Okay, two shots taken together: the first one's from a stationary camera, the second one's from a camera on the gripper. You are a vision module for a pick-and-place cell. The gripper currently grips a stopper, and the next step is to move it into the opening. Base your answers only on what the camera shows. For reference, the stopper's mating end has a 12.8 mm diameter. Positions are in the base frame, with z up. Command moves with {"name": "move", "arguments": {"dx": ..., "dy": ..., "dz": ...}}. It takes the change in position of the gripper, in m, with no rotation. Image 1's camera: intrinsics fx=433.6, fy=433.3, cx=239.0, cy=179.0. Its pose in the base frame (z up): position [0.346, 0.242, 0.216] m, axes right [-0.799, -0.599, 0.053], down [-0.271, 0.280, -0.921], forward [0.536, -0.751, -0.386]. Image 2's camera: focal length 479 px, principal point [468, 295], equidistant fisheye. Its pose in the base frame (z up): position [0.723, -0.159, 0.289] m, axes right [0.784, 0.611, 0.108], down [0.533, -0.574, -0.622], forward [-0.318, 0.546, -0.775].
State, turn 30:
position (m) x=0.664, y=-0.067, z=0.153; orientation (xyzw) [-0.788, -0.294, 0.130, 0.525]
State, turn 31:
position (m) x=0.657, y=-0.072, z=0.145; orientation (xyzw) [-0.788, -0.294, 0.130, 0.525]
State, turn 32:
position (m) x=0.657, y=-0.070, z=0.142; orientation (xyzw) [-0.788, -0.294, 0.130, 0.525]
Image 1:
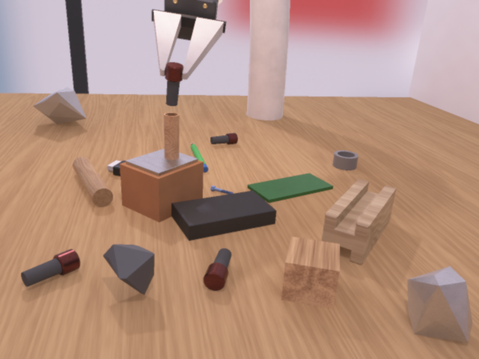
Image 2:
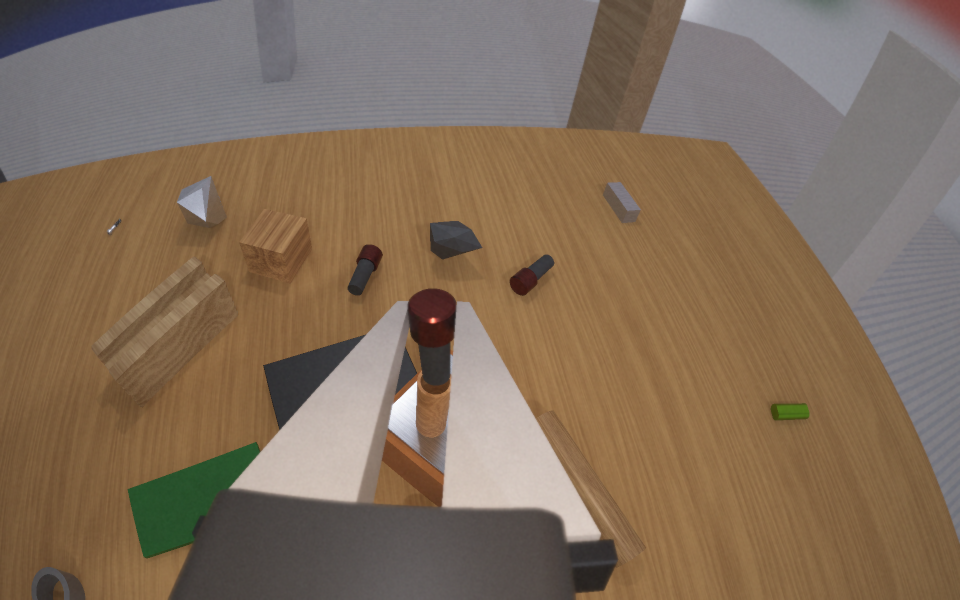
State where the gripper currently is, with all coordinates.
x=0.657, y=-0.070, z=0.142

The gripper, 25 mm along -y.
{"name": "move", "arguments": {"dx": 0.000, "dy": -0.025, "dz": 0.000}}

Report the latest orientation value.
[-0.788, -0.294, 0.130, 0.525]
